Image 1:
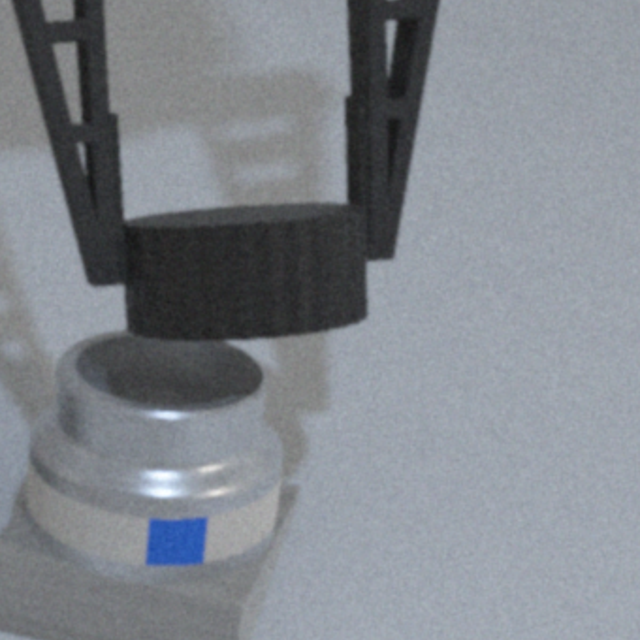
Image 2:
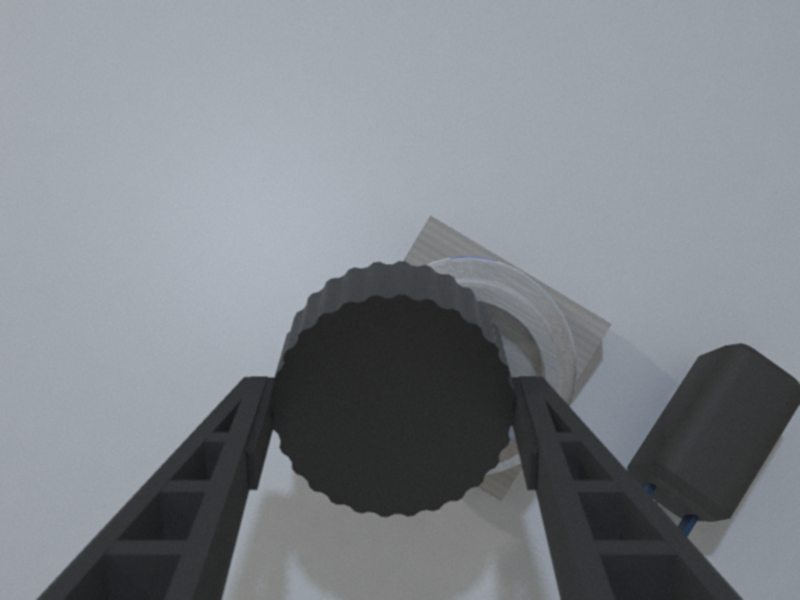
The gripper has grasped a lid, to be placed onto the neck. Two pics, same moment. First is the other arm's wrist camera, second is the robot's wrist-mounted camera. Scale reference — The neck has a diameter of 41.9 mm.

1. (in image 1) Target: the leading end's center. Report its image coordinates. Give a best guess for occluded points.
[245, 322]
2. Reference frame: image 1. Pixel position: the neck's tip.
[161, 368]
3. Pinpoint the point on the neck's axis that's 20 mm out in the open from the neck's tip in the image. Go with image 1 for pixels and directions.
[169, 272]
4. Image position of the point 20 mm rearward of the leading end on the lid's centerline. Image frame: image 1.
[241, 217]
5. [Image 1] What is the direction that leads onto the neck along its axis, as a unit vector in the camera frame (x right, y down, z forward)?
[-0.04, 0.87, 0.48]
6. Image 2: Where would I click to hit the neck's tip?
[466, 378]
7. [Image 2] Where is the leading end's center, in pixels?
[393, 367]
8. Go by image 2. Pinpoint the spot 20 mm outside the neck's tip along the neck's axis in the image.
[466, 392]
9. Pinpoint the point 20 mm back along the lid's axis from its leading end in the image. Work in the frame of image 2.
[393, 408]
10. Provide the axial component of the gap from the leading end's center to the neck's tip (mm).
11 mm
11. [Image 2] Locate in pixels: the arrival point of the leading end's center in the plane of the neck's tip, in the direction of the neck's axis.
[397, 360]
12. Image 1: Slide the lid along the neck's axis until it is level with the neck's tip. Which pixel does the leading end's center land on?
[240, 372]
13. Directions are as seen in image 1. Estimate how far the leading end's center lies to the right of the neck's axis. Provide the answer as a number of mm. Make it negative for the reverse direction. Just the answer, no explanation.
16
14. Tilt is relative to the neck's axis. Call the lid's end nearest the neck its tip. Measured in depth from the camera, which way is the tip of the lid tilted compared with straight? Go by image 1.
Toward the camera
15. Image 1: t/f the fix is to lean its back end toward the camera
true
